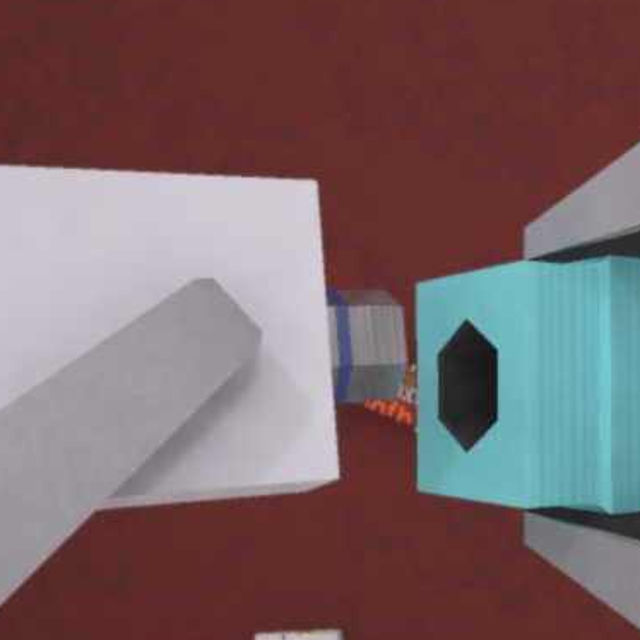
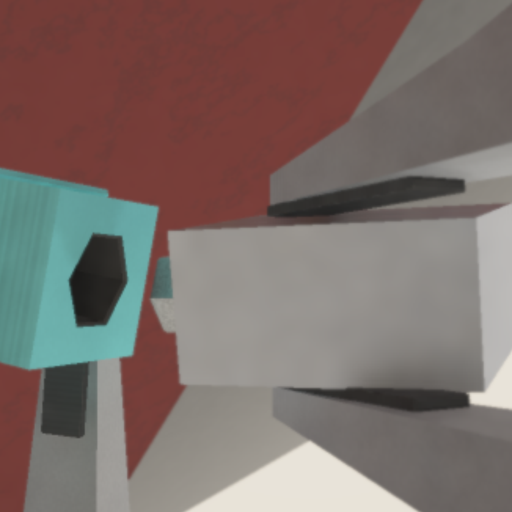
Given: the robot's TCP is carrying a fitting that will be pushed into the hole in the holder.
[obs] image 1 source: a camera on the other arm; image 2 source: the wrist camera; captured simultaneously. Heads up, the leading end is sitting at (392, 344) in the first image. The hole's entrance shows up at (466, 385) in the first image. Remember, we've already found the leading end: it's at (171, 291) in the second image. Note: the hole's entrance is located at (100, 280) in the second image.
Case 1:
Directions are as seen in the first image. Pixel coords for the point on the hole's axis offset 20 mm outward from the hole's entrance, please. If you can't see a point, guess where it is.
(322, 385)
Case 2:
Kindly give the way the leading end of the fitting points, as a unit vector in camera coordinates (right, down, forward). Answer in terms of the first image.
[0.91, -0.04, 0.42]
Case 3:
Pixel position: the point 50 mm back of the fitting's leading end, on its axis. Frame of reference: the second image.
(467, 287)
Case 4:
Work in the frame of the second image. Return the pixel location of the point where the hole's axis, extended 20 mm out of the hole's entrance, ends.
(206, 303)
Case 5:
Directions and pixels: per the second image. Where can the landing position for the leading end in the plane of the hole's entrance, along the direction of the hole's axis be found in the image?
(116, 280)
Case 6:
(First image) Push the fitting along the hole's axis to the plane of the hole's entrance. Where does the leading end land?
(465, 347)
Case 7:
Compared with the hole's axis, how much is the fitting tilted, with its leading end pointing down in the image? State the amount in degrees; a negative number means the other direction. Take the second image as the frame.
11
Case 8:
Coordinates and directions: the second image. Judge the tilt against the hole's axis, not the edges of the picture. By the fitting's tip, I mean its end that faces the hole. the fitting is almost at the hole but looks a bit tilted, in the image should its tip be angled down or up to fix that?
its tip should be angled up.
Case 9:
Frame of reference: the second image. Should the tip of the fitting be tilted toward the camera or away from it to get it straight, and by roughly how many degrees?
Toward the camera, 4°
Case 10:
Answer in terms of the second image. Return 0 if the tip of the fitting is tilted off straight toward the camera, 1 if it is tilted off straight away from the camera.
1
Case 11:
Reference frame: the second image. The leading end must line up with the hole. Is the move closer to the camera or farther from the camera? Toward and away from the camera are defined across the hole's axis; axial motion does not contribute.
Closer
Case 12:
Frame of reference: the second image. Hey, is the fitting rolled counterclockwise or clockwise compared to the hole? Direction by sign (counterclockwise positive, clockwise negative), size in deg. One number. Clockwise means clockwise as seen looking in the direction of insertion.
9
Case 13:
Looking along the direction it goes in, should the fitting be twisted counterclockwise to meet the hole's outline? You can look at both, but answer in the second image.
No.
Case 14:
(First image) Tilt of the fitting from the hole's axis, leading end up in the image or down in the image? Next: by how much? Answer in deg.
Up, 3°
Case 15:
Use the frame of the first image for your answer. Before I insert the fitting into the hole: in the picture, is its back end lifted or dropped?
Dropped
